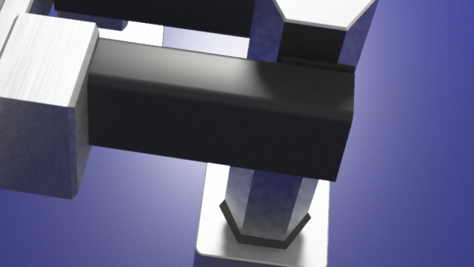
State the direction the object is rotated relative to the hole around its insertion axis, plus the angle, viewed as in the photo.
clockwise, 2°

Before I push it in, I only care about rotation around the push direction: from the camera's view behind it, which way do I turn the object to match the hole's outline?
Counterclockwise

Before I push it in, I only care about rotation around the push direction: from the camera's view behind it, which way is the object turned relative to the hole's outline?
Clockwise

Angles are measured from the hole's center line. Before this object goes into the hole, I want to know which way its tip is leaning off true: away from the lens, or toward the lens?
Away from the lens

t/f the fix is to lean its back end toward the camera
false
